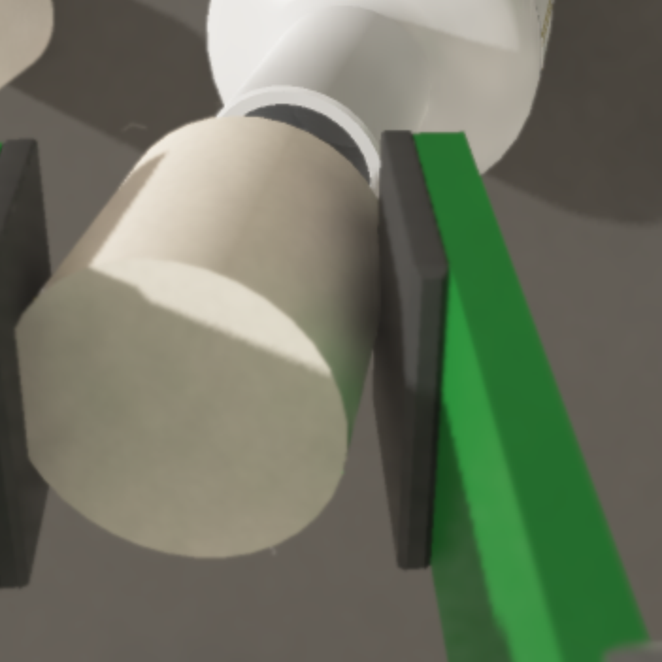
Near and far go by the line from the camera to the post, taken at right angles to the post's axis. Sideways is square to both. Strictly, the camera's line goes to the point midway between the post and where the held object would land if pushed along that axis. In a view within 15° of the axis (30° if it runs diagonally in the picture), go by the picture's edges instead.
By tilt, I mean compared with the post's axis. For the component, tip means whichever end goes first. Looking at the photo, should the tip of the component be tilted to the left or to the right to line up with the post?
To the right.
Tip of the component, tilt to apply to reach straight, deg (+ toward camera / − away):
3°
